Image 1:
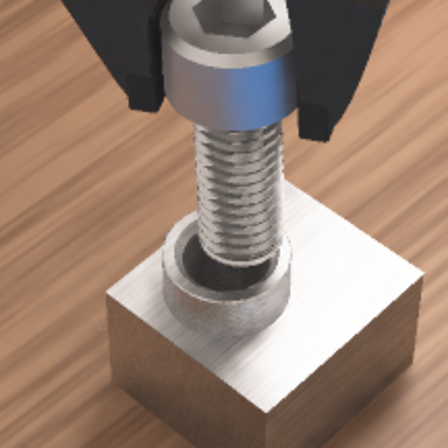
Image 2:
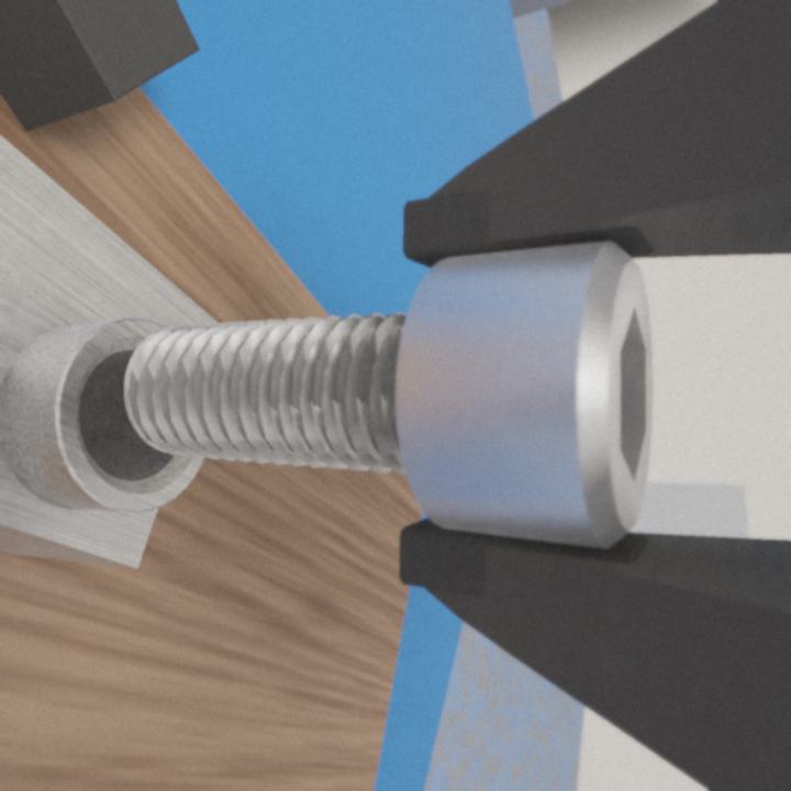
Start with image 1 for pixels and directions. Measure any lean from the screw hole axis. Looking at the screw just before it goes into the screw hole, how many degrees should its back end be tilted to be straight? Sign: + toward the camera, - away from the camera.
+4°

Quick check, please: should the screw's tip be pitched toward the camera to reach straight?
No

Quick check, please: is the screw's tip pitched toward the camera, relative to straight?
Yes

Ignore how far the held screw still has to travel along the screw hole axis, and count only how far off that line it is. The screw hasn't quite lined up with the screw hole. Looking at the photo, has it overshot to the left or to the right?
It has overshot to the right.

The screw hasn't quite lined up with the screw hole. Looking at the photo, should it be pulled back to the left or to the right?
It should be pulled back to the left.

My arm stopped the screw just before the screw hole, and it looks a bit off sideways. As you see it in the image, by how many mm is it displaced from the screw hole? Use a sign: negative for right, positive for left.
-3.4 mm

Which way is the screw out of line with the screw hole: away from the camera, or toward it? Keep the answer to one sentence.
It is out of line toward the camera.

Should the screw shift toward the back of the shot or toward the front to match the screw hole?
Toward the back

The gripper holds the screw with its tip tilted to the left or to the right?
The tip is tilted to the right.

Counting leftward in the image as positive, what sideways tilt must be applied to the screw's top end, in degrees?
-2°

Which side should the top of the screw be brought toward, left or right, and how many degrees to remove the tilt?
Right, 2°
